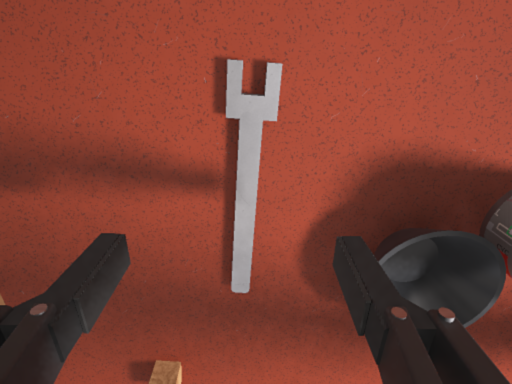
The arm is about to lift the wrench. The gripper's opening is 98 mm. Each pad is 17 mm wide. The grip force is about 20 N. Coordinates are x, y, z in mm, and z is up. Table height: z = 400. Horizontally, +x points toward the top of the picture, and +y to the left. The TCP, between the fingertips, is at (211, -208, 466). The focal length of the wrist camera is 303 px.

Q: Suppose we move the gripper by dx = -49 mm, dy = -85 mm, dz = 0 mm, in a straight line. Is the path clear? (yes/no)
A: yes

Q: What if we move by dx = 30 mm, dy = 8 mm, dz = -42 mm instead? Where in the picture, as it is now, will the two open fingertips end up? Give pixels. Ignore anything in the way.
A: (134, 160) and (308, 163)

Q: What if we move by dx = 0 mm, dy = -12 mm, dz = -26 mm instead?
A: (168, 221) and (345, 223)
